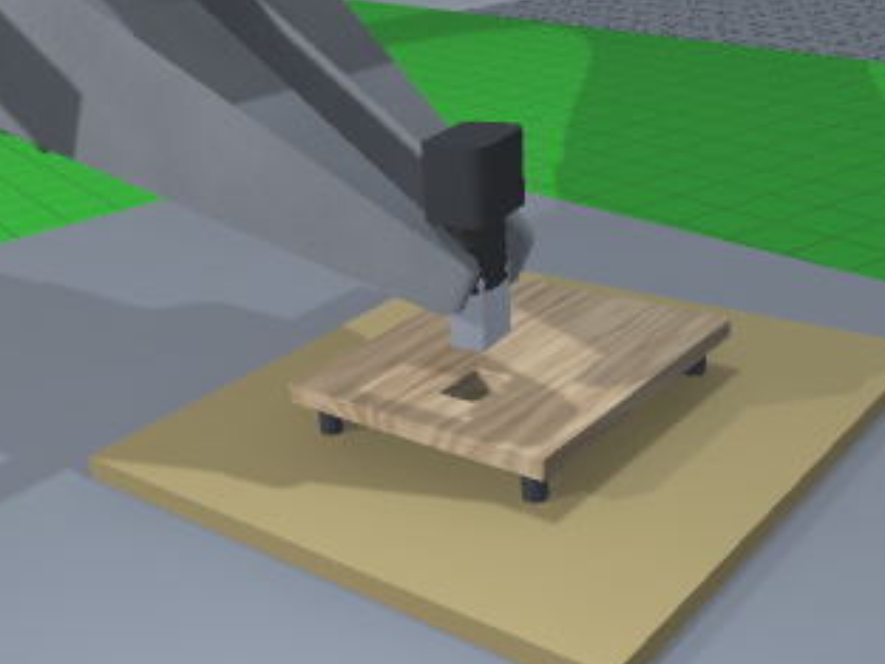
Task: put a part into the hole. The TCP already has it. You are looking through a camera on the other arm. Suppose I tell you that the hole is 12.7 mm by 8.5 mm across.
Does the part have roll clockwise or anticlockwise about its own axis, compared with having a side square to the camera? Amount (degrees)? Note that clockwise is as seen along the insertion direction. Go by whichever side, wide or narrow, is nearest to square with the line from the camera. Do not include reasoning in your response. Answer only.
Clockwise, 28°
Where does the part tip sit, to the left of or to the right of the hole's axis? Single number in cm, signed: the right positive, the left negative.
0.16
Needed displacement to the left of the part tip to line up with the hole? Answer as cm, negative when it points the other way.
0.16
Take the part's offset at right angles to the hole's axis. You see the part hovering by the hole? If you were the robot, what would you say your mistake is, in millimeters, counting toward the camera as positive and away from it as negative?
+7.4 mm
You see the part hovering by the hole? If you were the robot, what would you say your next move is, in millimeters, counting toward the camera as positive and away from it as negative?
-7.4 mm
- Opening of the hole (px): x=475, y=384
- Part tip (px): x=481, y=339
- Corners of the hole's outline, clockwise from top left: x=439, y=392, x=476, y=368, x=511, y=377, x=474, y=401
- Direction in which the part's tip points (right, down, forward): [0.10, 0.91, 0.39]
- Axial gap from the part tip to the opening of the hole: 1.30 cm
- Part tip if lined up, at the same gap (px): x=472, y=324
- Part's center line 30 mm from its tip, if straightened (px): x=474, y=186
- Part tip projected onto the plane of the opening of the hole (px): x=484, y=401
